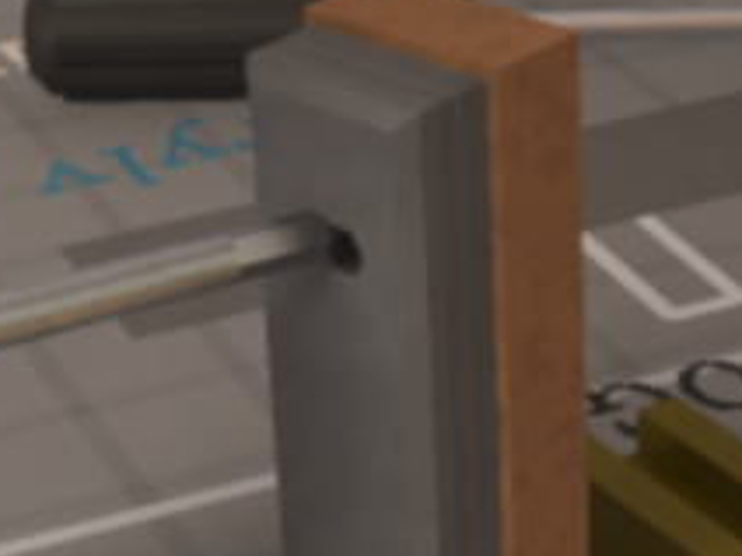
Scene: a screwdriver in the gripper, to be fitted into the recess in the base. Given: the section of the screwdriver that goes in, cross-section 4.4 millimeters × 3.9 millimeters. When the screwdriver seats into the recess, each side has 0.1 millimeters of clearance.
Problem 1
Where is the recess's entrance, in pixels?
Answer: (339, 253)
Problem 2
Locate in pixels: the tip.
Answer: (317, 234)
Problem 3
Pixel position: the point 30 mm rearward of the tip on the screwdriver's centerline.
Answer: (19, 314)
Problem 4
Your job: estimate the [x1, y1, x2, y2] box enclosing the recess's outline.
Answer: [320, 228, 358, 277]
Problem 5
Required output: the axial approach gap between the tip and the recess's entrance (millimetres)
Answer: 0.5 mm
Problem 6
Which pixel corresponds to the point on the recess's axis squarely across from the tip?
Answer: (336, 255)
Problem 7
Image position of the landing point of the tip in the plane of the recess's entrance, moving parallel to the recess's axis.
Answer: (321, 232)
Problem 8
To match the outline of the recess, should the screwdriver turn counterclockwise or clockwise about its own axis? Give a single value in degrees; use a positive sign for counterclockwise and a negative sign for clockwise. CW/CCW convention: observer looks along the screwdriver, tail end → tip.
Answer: -4.2
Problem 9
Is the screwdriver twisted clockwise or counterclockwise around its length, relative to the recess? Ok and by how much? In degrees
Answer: Counterclockwise, 4.2°
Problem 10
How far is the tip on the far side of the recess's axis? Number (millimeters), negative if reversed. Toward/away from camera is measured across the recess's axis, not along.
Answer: +0.9
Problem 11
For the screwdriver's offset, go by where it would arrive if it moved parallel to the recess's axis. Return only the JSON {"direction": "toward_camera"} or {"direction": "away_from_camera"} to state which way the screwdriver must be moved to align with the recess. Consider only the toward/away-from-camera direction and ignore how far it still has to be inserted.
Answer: {"direction": "toward_camera"}
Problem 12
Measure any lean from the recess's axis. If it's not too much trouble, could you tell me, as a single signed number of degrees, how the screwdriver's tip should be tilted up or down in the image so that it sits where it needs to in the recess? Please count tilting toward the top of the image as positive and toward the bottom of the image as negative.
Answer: +9.2°
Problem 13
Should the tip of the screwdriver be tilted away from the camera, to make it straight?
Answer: Yes
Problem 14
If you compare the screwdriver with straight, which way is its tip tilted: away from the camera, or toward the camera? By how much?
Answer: Toward the camera, 1.7 degrees
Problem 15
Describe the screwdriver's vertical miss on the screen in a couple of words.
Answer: Too far up
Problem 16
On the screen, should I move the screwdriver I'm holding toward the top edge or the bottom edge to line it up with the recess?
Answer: bottom
